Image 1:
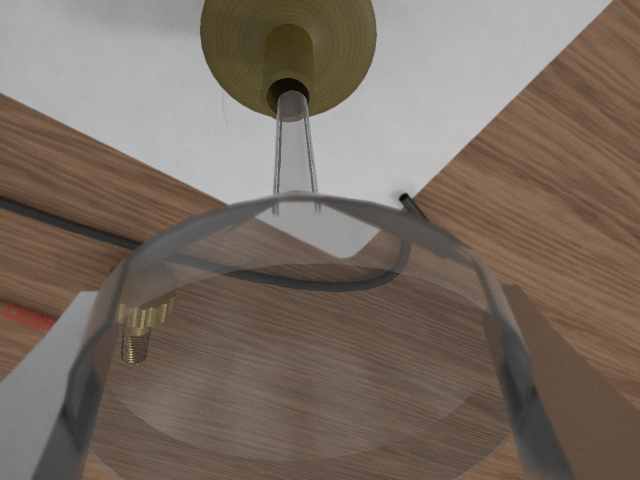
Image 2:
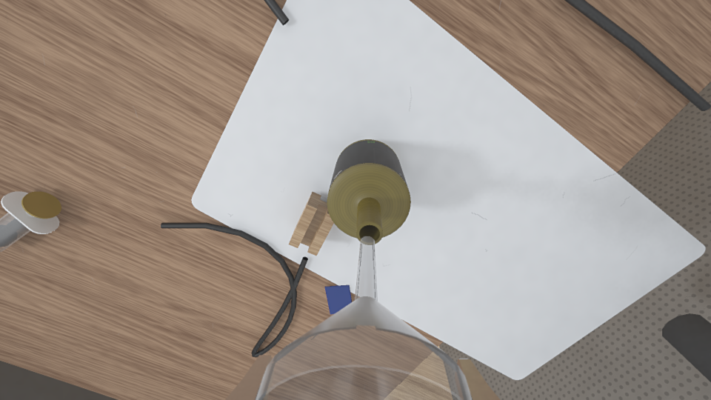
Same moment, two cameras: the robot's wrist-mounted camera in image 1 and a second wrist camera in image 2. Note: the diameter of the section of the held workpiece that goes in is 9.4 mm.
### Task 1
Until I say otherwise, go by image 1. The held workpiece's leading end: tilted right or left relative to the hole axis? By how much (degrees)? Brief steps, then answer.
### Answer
Leading end at (292, 104)
50 mm back along its center line: (297, 232)
If it were straight, that would be at (291, 238)
The difference has a component of 5.6 px right
At about 5.44 px/mm, that's 5.6 / 5.44 = 1.0 mm
Its back end leans asin(1.0 / 50) = 1° that way, so its leading end points left
Answer: 1° left
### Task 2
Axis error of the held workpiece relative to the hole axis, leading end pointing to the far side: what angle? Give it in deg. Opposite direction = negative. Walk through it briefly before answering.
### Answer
Leading end at (292, 104)
50 mm back along its center line: (297, 232)
If it were straight, that would be at (291, 238)
The difference has a component of 5.4 px to the near side
At about 4.04 px/mm, that's 5.4 / 4.04 = 1.3 mm
Its back end leans asin(1.3 / 50) = 1° that way, so its leading end points to the far side
Answer: 1
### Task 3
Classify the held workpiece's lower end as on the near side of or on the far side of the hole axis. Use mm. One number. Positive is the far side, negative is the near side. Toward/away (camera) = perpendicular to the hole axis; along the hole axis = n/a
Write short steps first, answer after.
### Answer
Image 1: leading end at (292, 104), hole at (288, 98)
Image 2: leading end at (367, 242), hole at (369, 234)
Let g be the gap along the axis, d the offset away from image 1's camera, and s the offset to the right in image 1
s ≈ 1.1 mm
In image 1 it looks 1.5 mm out along the axis: 0.47 g + 0.88 d - 0.01 s = 1.5
In image 2 it looks 4.2 mm out along the axis: 0.53 g - 0.85 d - 0.06 s = 4.2
Solving: g = 5.8 mm, d = -1.4 mm
Answer: -1.4
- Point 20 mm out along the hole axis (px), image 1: (287, 139)
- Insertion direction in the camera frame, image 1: [-0.03, -0.67, 0.74]
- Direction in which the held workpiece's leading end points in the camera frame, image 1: [-0.06, -0.65, 0.75]
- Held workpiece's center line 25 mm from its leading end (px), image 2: (366, 274)
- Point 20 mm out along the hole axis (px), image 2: (370, 256)
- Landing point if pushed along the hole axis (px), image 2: (367, 236)
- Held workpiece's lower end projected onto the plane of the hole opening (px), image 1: (292, 93)
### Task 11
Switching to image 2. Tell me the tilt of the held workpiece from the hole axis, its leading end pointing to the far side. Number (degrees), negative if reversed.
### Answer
-1
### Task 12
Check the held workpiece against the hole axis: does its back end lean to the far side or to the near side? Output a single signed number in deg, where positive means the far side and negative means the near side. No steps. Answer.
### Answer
1
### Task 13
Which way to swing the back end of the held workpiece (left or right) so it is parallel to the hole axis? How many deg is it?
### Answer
1° right
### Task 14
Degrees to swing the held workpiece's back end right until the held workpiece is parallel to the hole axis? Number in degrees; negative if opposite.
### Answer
1
